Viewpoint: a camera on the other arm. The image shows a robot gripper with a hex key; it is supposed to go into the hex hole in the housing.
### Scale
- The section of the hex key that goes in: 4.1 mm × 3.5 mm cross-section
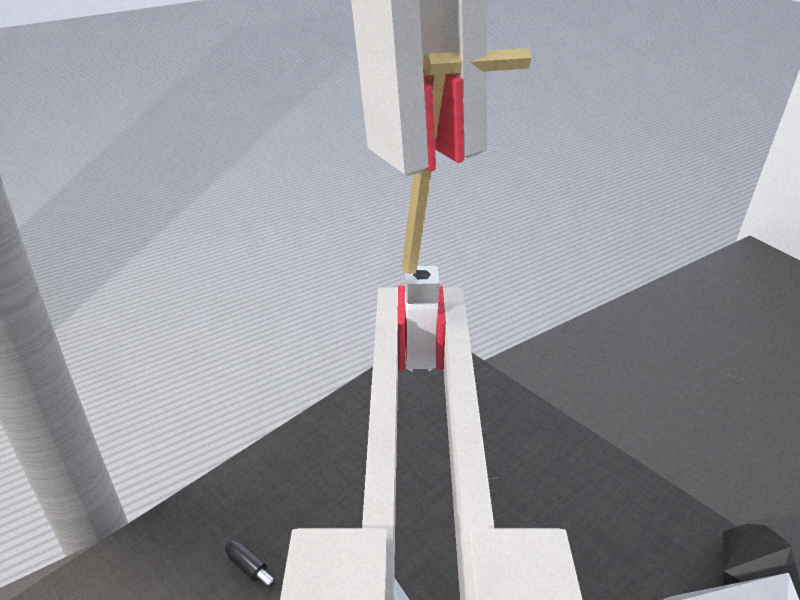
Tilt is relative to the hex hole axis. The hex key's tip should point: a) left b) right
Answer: b
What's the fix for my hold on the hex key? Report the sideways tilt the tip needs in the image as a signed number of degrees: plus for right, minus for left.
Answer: 5.6°
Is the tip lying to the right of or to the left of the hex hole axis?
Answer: left
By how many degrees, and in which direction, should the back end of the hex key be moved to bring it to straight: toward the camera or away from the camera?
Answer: 8.2°, away from the camera
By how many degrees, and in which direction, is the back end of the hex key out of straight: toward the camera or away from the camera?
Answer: 8.2°, toward the camera
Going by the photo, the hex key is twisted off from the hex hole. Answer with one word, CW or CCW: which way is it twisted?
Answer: CCW
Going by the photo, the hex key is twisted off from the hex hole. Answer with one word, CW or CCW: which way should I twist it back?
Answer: CW
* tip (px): (409, 269)
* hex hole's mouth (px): (421, 274)
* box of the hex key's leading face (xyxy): [401, 263, 417, 274]
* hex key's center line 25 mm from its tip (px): (421, 182)
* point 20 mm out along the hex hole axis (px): (423, 200)
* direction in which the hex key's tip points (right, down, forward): [-0.10, 0.69, 0.72]
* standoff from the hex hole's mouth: 2 mm
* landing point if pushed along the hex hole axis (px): (409, 275)
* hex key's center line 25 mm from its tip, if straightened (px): (409, 172)
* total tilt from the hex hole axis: 9.9 degrees
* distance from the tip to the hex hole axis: 3 mm
